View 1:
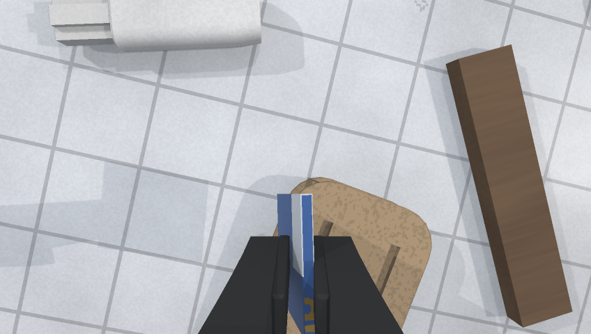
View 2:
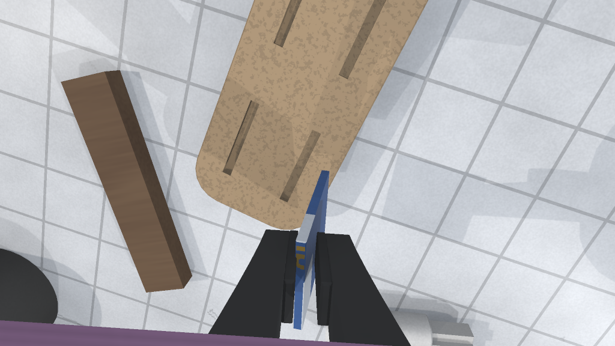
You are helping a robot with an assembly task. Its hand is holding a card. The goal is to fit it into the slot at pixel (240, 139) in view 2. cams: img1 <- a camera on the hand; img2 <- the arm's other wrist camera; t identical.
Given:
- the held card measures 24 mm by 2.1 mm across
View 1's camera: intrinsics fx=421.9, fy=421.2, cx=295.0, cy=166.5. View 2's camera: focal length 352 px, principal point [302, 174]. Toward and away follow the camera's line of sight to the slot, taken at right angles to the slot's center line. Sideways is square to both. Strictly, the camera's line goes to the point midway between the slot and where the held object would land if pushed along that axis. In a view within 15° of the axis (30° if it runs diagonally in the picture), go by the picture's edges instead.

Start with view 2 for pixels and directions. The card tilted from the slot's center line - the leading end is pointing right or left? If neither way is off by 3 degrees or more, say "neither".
neither
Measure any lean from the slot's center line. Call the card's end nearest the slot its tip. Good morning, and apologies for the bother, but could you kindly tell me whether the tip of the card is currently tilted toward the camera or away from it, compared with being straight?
Toward
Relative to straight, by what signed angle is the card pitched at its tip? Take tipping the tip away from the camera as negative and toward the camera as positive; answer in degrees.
+8.4°
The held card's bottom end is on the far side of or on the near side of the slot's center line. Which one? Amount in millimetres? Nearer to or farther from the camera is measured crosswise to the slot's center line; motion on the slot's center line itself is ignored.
far side, 2.8 mm
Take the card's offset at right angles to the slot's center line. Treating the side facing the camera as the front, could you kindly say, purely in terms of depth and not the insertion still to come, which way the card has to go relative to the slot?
Toward the front
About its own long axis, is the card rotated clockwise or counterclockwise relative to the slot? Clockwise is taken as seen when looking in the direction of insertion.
counterclockwise
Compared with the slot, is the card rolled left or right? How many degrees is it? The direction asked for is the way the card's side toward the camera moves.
left, 21.3 degrees
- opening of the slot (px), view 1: [379, 287]
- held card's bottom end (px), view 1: [282, 243]
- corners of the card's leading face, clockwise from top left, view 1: [277, 193], [285, 193], [287, 293], [279, 293]
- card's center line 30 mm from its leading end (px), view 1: [306, 263]
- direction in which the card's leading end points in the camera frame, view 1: [-0.17, 0.06, 0.98]
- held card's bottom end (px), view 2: [323, 208]
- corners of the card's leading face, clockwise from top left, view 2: [321, 169], [329, 170], [323, 242], [317, 241]
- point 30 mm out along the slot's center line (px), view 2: [201, 171]
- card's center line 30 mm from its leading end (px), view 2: [301, 282]
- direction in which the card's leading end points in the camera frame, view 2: [0.21, -0.43, 0.88]
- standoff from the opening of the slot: 9.6 mm
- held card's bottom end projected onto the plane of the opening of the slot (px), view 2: [324, 195]
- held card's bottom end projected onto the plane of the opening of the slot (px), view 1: [280, 234]
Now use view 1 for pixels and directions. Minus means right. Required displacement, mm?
-15.6 mm
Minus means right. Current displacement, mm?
15.6 mm
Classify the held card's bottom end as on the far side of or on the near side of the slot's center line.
near side
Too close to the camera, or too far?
Too close.
